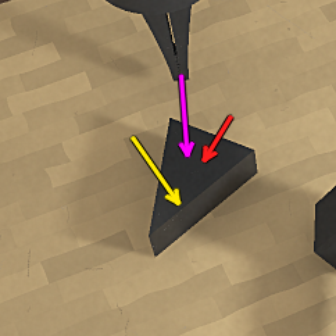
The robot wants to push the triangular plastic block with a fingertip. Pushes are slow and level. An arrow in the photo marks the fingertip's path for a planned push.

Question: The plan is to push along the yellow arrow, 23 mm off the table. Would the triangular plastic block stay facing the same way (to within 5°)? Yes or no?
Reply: No
